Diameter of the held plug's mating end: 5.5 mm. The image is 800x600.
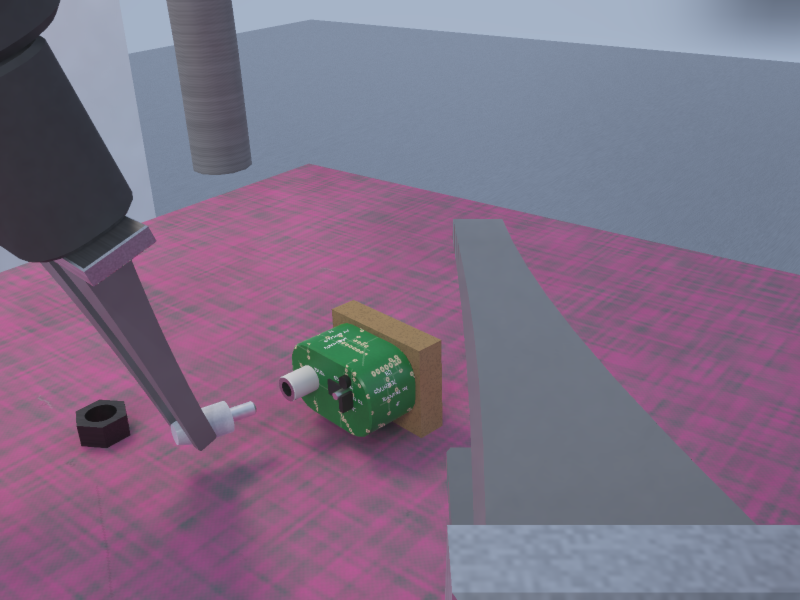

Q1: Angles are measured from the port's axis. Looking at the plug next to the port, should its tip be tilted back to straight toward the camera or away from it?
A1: Its tip should be tilted back away from the camera.
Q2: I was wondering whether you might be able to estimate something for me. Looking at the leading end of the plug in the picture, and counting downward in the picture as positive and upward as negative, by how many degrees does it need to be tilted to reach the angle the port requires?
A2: -7°
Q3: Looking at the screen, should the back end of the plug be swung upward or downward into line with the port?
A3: downward
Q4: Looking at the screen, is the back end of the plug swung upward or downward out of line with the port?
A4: upward
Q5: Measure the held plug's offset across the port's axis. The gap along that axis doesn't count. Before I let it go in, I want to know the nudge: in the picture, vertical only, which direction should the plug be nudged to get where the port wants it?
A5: Up
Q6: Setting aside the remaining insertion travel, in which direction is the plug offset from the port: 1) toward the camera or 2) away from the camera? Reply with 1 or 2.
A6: 2
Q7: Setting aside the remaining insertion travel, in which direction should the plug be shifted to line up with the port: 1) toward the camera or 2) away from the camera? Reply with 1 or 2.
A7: 1
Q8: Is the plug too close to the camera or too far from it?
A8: Too far
